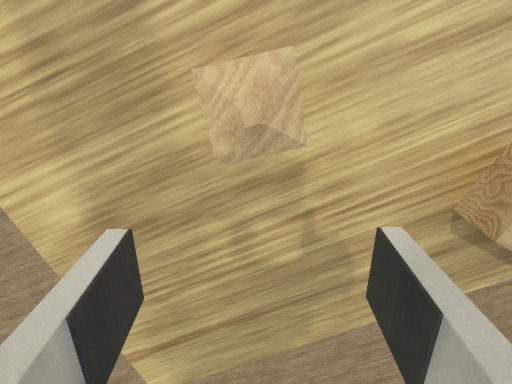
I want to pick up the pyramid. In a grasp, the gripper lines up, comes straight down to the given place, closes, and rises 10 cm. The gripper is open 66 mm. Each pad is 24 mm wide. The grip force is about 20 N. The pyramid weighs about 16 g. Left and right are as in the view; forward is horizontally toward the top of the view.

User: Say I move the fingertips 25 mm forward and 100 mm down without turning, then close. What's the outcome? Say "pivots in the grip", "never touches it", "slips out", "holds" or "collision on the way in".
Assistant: slips out
